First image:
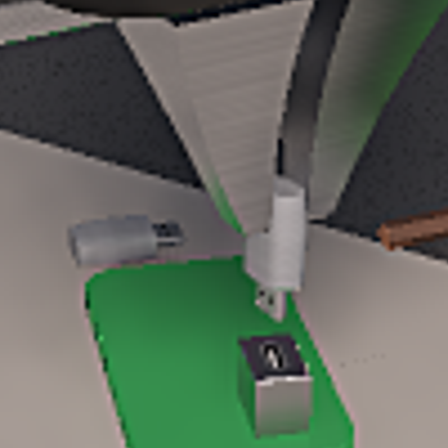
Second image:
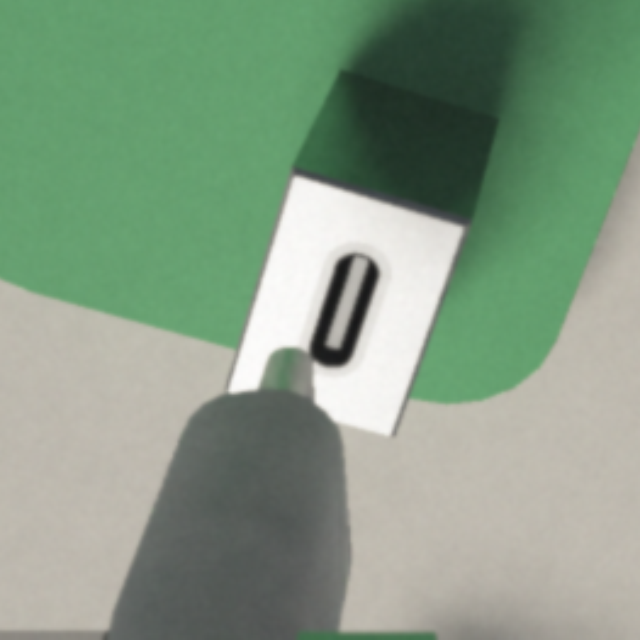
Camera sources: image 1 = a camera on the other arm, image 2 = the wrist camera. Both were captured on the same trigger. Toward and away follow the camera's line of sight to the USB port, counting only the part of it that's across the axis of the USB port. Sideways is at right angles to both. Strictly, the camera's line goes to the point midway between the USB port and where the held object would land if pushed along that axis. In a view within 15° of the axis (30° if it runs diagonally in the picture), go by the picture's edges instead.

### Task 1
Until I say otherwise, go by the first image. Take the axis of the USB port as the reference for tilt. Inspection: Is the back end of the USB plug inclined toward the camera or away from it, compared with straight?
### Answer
The back end is inclined 5° away from the camera.
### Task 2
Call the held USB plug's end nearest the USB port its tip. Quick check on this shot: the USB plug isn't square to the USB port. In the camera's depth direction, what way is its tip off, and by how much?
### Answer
Toward the camera, 5°
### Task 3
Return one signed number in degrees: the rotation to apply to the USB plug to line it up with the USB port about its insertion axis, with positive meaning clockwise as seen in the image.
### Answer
19
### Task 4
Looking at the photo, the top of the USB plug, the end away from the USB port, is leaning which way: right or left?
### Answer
right
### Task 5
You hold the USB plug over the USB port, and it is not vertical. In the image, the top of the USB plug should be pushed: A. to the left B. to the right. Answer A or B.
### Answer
A
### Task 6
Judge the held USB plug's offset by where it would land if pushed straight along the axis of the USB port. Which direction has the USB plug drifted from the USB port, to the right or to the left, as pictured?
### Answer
It has drifted to the left.
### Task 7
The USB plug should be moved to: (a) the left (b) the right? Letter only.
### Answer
b
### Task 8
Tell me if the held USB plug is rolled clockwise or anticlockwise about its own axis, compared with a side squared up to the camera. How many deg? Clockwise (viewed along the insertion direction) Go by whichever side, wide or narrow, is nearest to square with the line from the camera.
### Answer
Hard to tell from this view: probably between 6° anticlockwise and 52° anticlockwise. I'd look again from closer, or from another side.
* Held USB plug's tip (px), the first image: (271, 312)
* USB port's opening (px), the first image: (273, 356)
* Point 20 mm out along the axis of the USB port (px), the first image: (275, 262)
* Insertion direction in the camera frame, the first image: [0.00, 0.82, 0.58]
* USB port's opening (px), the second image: (344, 311)
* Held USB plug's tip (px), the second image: (294, 410)
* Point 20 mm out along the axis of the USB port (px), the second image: (249, 567)
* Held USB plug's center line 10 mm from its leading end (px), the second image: (257, 540)
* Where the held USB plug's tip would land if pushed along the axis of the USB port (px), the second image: (334, 303)
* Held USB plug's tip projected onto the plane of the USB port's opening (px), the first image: (270, 355)
